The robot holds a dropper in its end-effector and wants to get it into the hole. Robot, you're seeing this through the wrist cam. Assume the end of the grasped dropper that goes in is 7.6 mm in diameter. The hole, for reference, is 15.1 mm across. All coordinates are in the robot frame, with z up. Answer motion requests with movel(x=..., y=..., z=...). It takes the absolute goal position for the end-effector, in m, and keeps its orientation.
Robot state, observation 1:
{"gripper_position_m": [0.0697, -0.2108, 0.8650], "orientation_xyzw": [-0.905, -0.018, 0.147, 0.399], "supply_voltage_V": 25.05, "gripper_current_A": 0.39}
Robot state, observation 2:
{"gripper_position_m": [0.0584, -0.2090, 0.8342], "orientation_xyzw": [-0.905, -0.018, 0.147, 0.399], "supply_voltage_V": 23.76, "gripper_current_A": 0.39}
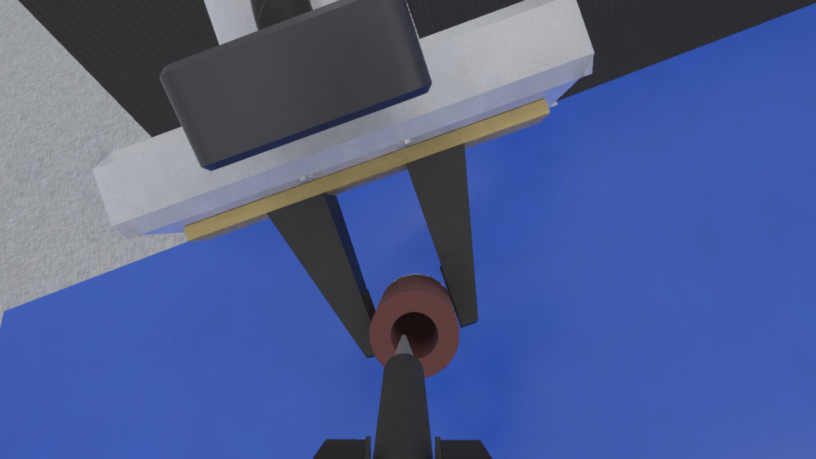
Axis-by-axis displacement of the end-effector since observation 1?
[-0.0113, 0.0018, -0.0308]
